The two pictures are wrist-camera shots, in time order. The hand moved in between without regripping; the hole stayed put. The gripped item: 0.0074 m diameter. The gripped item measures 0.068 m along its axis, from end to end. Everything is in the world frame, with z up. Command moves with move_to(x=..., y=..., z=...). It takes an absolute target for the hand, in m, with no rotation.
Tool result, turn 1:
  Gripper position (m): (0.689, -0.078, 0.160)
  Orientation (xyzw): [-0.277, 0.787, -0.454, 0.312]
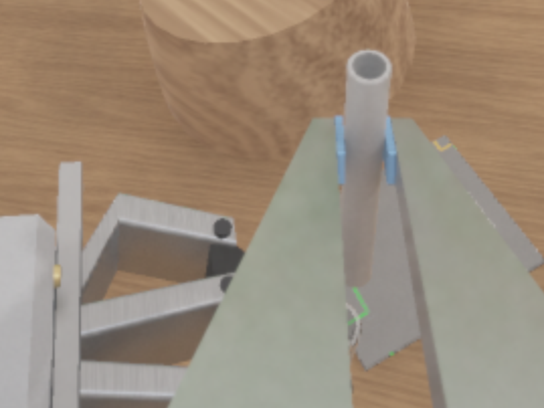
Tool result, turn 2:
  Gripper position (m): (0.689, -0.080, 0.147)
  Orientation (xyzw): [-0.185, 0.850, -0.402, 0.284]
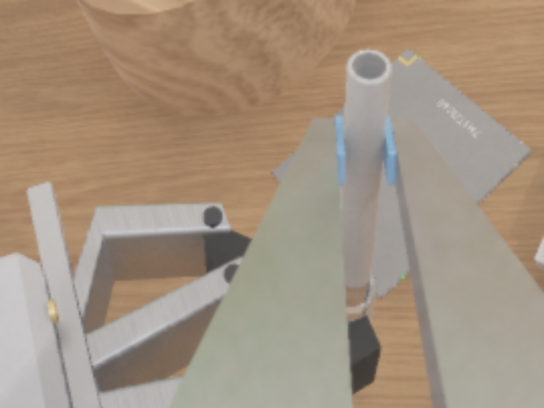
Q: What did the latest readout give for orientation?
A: [-0.185, 0.850, -0.402, 0.284]

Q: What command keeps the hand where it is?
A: move_to(x=0.689, y=-0.080, z=0.147)
